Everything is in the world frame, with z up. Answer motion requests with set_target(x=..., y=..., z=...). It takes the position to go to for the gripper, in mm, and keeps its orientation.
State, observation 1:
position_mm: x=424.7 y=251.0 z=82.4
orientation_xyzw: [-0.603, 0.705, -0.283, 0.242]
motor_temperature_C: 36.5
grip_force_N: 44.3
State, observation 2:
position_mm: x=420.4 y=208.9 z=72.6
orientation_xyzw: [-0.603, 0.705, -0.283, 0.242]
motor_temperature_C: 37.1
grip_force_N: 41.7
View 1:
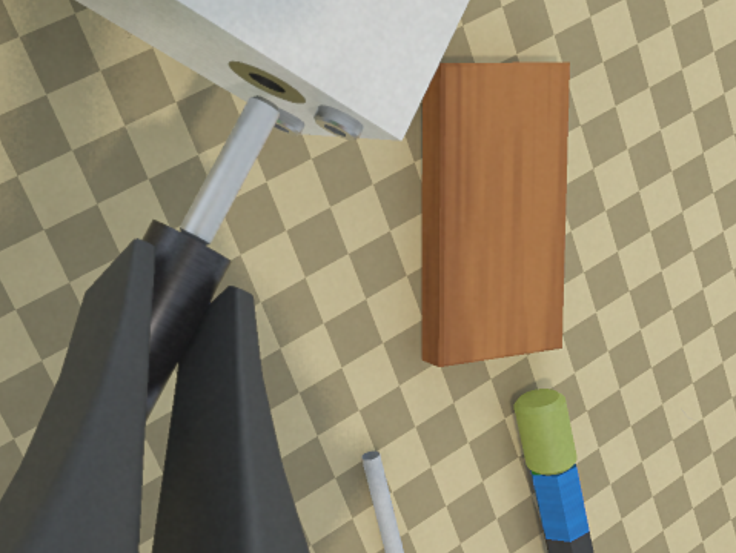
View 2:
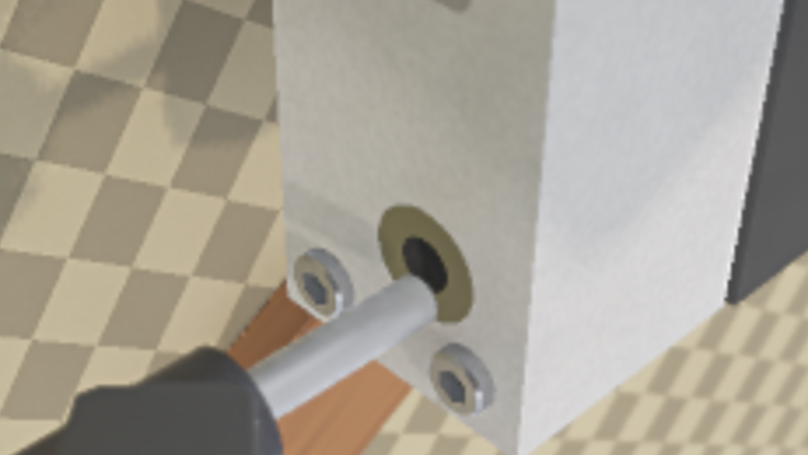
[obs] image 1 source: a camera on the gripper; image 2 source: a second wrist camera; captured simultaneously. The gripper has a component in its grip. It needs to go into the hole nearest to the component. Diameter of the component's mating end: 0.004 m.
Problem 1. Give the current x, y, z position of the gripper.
x=420.4 y=208.9 z=72.6
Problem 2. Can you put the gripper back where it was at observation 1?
set_target(x=424.7, y=251.0, z=82.4)
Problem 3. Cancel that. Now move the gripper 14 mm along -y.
set_target(x=420.4, y=194.9, z=72.6)
